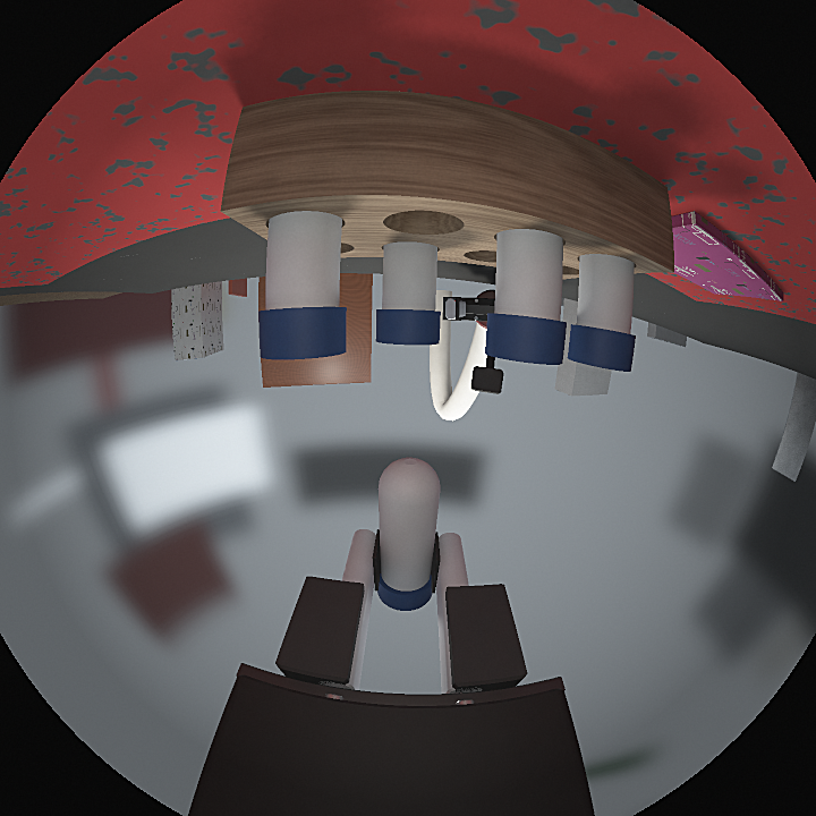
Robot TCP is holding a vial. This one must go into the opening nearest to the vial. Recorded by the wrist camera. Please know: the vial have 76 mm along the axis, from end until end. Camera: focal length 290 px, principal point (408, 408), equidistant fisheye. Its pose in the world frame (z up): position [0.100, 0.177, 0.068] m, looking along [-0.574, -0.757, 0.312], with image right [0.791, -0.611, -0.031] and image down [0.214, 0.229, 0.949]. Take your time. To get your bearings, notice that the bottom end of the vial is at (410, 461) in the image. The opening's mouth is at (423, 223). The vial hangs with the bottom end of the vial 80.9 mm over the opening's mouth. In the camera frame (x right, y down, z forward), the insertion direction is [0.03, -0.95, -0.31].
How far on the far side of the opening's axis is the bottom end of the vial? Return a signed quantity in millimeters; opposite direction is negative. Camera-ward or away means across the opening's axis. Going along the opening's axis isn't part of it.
-0.6
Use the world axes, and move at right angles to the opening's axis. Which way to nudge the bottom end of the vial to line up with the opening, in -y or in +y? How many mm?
-y, 1.4 mm
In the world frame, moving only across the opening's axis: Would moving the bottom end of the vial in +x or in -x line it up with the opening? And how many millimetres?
+x, 0.9 mm
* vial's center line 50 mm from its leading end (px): (406, 556)
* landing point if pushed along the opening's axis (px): (418, 223)
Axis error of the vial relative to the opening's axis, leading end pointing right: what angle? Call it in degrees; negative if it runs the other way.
0
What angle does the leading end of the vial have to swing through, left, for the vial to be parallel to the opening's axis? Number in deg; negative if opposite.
0
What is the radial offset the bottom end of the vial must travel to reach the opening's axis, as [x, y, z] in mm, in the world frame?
[0.9, -1.4, 0.0]
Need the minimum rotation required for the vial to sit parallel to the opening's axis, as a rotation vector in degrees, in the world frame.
[0, 0, 0]
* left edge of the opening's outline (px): (383, 223)
